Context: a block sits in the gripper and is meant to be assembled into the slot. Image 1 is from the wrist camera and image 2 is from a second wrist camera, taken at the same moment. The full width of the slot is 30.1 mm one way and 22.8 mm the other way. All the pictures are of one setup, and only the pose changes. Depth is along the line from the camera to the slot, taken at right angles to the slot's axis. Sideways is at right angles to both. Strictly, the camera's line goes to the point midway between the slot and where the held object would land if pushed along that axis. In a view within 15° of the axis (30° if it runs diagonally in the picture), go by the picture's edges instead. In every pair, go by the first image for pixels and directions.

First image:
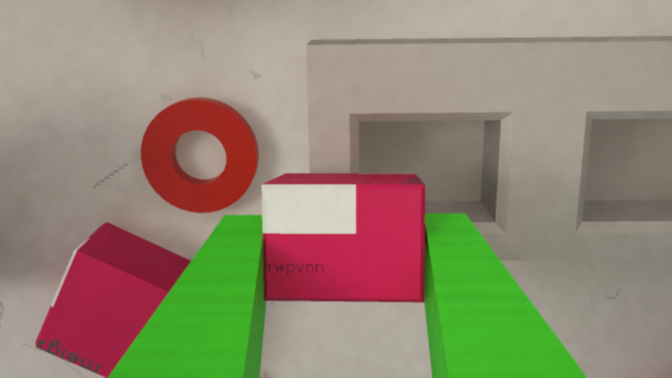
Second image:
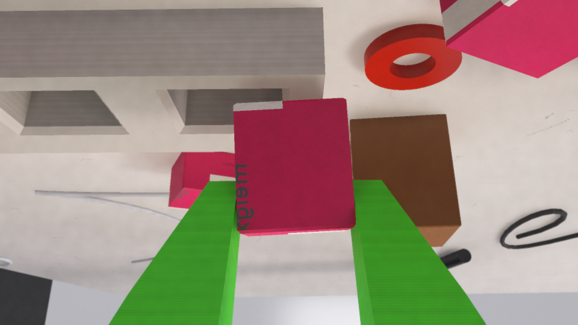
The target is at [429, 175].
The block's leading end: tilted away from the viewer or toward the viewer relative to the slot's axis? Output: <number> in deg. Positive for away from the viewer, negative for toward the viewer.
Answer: 11.1
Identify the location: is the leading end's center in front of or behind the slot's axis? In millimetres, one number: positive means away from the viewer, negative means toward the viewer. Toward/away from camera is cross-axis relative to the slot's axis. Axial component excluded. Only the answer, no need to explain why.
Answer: 4.2
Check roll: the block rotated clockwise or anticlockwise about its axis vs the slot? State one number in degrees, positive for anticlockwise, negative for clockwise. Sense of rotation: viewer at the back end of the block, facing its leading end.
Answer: 0.0
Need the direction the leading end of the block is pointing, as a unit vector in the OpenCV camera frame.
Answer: [0.06, -0.09, 0.99]

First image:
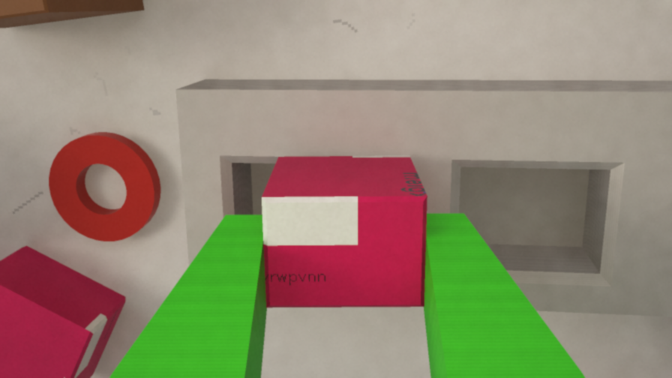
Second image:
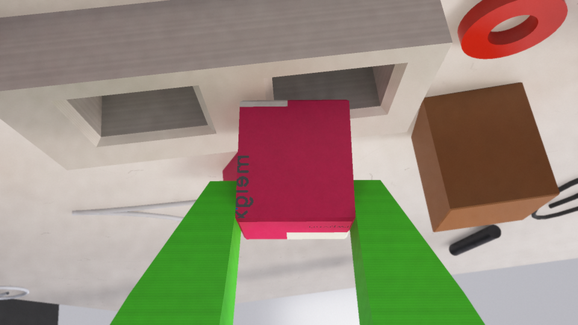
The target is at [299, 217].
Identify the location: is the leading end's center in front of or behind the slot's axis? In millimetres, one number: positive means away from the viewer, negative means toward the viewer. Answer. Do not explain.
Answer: -8.4
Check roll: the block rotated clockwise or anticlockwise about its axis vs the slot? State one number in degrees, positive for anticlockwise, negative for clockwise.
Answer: 0.0
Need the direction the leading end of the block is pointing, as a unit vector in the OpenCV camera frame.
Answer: [0.01, -0.27, 0.96]

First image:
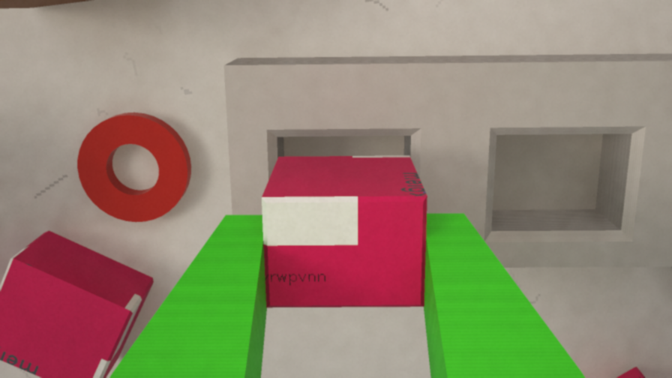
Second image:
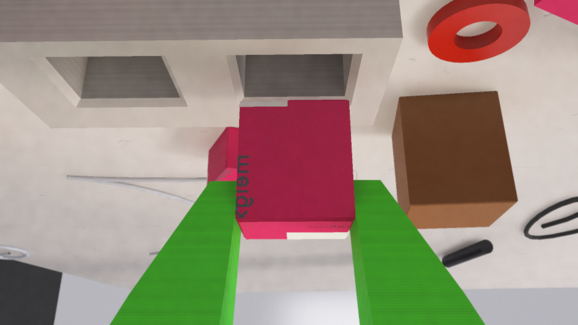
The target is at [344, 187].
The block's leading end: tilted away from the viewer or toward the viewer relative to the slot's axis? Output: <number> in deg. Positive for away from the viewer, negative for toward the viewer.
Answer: 0.0
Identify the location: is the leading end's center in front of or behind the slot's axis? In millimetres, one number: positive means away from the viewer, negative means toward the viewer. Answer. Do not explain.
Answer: 0.0
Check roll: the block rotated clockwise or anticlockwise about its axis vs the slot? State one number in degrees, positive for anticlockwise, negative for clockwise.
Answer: 0.0
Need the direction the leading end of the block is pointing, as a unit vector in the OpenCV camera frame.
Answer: [0.01, -0.27, 0.96]

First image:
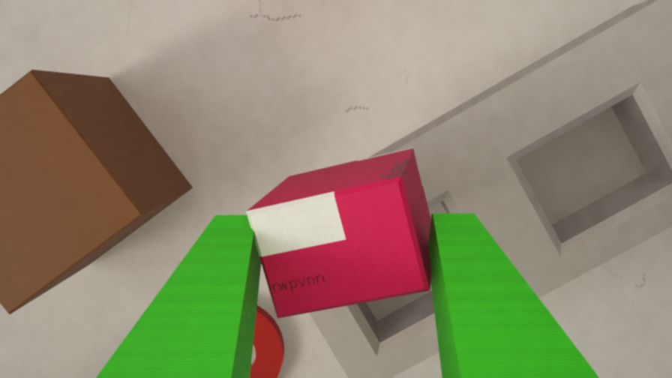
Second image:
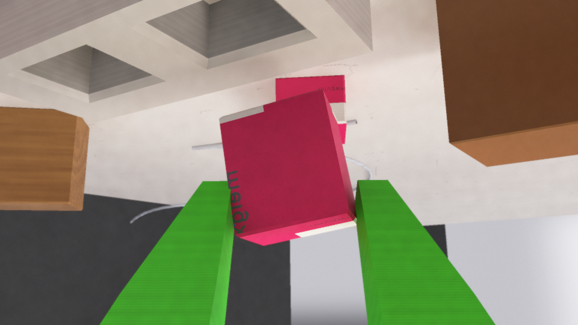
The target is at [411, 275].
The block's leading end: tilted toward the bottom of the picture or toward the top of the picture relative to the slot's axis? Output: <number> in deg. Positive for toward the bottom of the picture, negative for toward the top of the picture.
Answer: -5.3
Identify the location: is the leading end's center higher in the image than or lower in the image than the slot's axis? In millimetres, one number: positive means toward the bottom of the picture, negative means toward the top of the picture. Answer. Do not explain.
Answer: -18.6
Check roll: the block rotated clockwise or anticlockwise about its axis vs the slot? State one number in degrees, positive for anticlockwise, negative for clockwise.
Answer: -15.6
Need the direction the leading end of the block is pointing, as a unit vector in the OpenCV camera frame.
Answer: [0.18, -0.22, 0.96]
